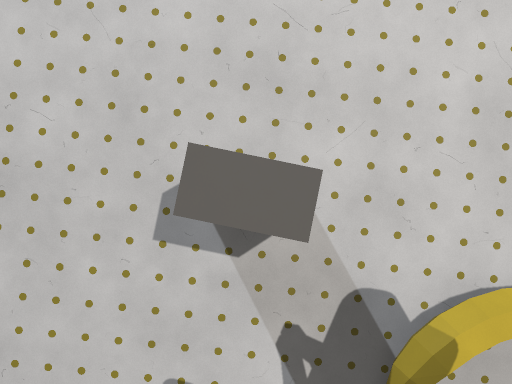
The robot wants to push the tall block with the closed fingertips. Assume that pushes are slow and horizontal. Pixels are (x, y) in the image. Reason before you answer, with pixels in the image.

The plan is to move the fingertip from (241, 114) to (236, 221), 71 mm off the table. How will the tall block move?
Center of mass: (250, 193)
The push is 71 mm up, and the edge of the base is 17 mm past the center of mass.
Tipping takes table friction over about 0.2, and most tables have more.
Answer: It starts to tip over.
